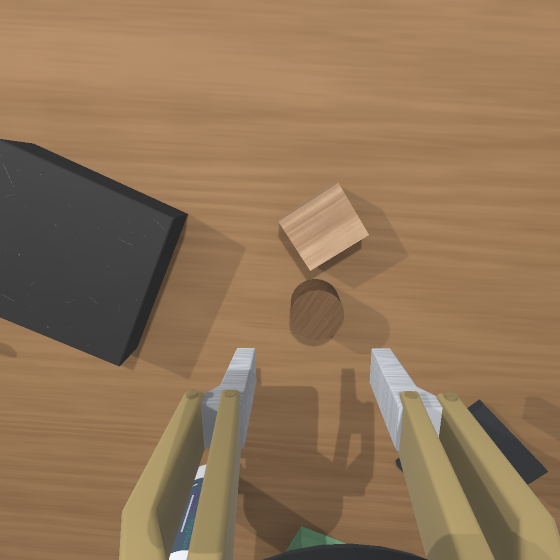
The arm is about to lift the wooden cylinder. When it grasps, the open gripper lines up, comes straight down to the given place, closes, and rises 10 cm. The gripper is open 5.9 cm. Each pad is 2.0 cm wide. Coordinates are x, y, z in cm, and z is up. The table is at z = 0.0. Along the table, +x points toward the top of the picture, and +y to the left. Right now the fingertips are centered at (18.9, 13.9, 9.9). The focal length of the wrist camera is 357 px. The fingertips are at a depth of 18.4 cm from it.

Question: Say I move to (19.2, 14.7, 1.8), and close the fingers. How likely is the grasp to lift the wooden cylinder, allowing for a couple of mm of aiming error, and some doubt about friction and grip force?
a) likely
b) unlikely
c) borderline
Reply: b

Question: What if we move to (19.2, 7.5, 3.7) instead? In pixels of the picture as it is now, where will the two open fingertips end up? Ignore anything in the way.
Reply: (358, 316) and (447, 316)

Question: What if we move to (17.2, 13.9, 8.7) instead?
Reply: (258, 380) and (363, 380)

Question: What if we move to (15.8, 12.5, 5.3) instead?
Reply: (284, 372) and (374, 373)

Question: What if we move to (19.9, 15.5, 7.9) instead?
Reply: (231, 330) and (336, 330)

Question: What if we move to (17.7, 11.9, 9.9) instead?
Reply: (295, 385) and (409, 386)

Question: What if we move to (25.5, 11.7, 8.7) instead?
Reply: (300, 233) and (420, 232)

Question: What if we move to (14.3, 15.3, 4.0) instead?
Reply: (246, 381) and (330, 381)

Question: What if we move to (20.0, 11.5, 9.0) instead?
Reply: (303, 337) and (415, 338)
